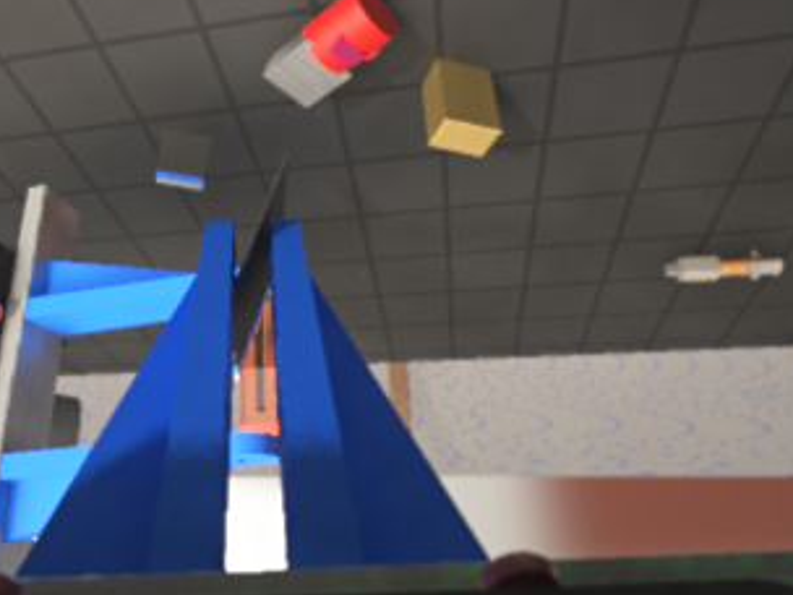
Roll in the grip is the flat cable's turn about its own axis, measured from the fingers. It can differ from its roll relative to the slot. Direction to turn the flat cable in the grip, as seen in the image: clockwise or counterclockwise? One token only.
counterclockwise
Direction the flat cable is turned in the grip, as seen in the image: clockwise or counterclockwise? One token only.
clockwise
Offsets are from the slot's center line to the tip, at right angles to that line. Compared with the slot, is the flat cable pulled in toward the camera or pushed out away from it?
Pushed out
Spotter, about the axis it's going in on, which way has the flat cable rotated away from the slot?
Clockwise
